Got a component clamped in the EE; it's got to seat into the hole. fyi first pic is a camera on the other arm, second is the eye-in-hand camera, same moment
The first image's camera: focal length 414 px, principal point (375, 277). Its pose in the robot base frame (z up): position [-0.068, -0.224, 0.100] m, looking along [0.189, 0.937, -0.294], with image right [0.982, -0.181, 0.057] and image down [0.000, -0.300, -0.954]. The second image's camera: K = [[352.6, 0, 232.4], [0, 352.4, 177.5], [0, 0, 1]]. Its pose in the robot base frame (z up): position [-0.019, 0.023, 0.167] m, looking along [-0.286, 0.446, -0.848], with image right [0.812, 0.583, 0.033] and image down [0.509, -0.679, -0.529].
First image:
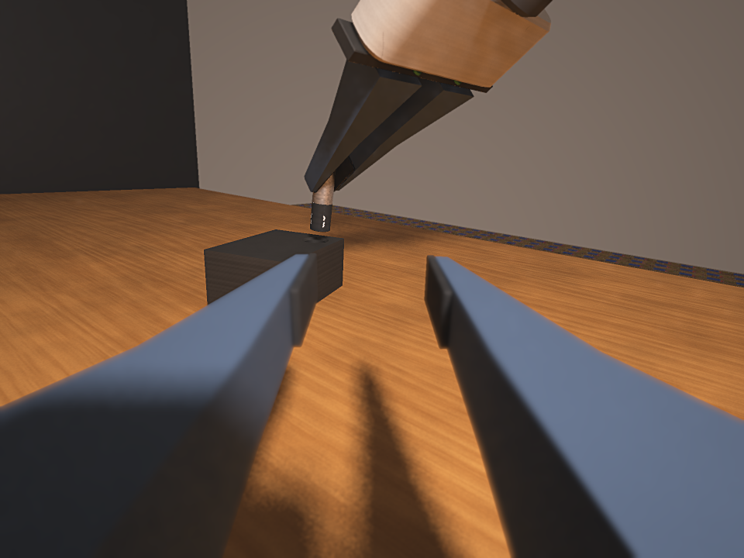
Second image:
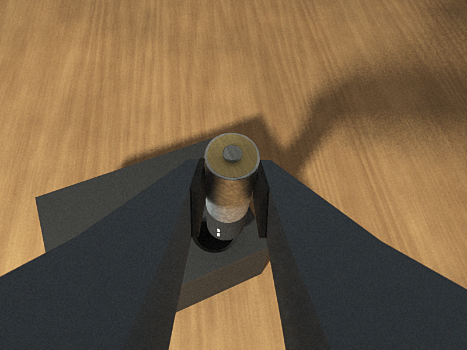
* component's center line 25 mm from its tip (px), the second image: (228, 195)
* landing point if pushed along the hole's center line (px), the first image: (319, 239)

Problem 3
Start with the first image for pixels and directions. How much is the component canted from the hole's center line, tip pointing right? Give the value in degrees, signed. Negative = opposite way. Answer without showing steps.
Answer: -4

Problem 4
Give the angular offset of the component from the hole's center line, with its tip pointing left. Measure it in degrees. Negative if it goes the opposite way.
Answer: 4

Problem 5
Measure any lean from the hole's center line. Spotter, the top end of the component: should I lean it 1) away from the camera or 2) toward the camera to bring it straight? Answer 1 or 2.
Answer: 1

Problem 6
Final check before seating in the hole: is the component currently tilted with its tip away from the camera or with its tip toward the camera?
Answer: It is tilted with its tip 3° away from the camera.
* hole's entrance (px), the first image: (315, 240)
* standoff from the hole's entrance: 7.1 mm
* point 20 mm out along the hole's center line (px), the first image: (315, 211)
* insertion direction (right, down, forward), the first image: [-0.06, 0.95, 0.29]
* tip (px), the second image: (225, 222)

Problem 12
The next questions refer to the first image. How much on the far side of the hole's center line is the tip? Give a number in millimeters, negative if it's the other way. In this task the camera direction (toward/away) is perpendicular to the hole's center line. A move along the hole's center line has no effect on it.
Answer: 2.5
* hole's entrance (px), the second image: (215, 229)
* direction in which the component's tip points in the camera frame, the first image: [-0.13, 0.93, 0.33]
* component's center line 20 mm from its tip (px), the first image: (322, 201)
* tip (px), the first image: (319, 229)
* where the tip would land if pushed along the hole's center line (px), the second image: (225, 230)
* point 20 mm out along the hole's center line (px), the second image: (214, 206)
